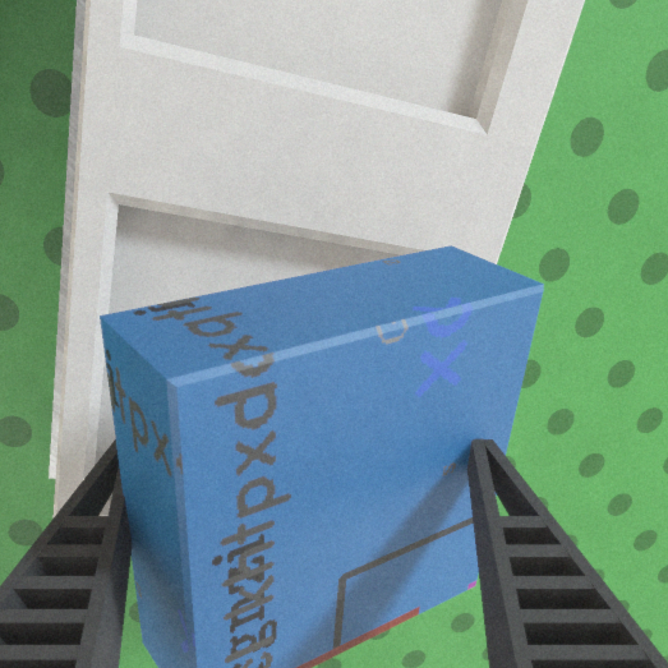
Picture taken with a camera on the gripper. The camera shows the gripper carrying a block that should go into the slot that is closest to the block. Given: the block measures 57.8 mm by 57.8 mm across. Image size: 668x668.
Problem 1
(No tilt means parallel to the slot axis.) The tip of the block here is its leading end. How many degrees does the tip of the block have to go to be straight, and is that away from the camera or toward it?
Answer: 11.5°, away from the camera
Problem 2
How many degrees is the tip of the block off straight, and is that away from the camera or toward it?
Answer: 11.5°, toward the camera
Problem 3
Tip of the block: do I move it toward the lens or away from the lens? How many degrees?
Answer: Away from the lens, 11.5°
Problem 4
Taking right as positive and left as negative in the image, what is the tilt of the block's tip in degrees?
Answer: -18.6°
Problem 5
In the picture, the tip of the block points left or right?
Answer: left
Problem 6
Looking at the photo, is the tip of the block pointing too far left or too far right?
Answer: It's pointing too far left.
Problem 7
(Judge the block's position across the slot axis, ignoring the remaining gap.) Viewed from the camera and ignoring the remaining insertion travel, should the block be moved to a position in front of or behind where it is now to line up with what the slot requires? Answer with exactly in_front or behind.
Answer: behind
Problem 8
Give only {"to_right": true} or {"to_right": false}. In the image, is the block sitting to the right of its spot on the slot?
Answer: {"to_right": true}
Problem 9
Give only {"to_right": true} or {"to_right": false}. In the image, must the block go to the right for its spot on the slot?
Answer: {"to_right": false}
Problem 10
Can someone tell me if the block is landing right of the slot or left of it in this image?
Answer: It's landing right of it.
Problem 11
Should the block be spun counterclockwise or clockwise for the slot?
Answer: Clockwise
